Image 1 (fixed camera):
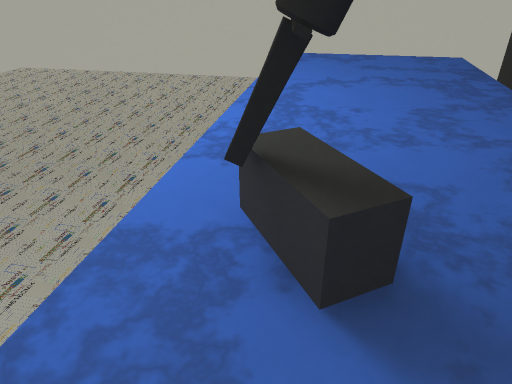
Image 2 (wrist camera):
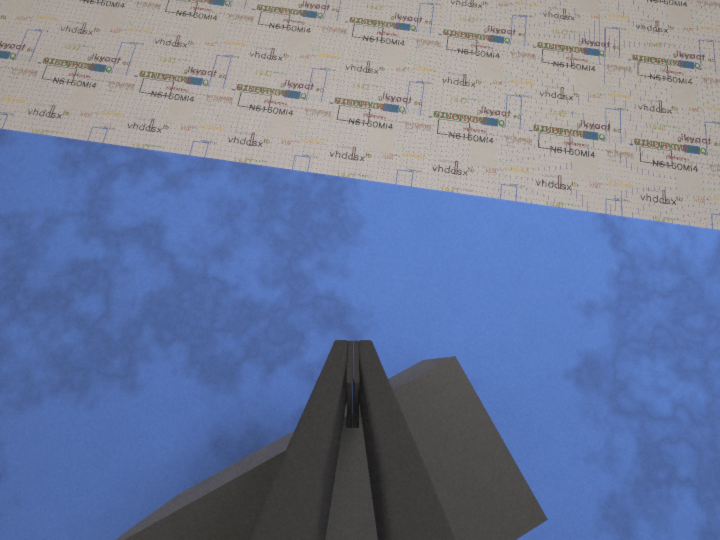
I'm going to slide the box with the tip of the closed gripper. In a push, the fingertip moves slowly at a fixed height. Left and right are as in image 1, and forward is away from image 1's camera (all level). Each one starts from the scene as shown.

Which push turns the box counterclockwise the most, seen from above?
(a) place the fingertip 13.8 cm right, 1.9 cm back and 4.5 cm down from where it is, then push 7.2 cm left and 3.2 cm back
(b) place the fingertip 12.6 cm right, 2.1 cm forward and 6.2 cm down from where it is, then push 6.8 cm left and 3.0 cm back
(b)

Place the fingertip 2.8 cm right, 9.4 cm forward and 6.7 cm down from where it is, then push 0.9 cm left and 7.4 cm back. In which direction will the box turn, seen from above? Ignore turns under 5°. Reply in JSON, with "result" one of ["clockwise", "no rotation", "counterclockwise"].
{"result": "counterclockwise"}

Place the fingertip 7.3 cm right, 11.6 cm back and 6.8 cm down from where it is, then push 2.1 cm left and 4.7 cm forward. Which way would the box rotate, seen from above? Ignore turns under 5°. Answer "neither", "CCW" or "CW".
CW

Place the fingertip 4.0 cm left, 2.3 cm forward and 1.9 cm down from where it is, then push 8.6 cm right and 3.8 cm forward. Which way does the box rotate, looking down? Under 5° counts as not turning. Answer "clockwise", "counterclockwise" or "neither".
clockwise

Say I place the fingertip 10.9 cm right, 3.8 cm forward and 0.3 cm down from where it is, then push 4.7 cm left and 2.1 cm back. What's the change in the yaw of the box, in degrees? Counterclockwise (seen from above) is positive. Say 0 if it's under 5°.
18

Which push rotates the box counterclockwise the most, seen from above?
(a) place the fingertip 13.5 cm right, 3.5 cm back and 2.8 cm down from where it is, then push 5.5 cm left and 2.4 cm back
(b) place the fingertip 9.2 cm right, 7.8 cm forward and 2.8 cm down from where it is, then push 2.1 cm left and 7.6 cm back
(b)
